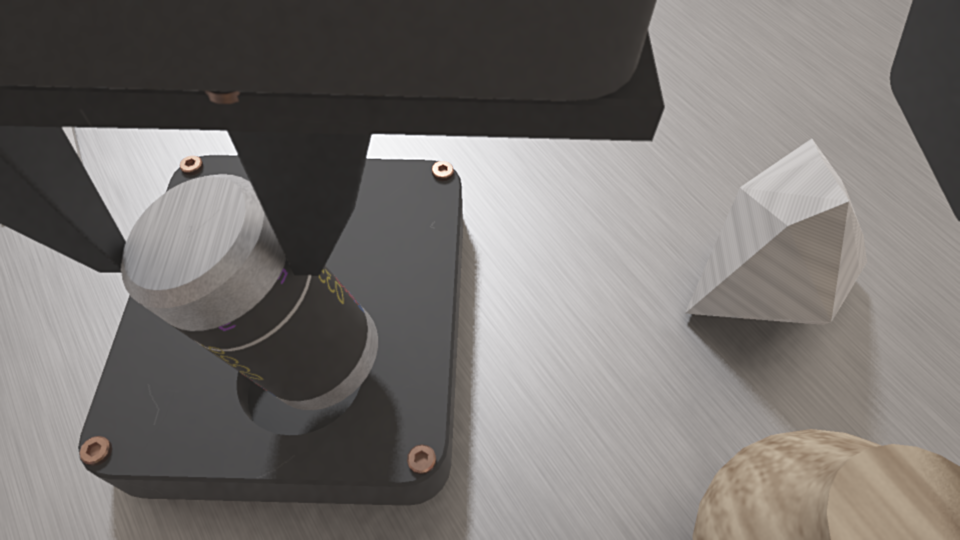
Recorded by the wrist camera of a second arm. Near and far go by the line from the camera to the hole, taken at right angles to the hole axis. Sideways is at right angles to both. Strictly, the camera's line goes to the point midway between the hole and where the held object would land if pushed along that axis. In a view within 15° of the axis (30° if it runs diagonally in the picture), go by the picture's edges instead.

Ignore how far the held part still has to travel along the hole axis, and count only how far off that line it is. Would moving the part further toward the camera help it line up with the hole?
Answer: No
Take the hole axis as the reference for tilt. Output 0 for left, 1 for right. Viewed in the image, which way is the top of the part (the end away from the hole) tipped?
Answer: 0
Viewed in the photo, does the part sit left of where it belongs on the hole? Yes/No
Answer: No
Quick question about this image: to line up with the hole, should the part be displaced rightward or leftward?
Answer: It should be displaced leftward.
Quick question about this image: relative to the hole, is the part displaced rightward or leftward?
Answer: It's displaced rightward.
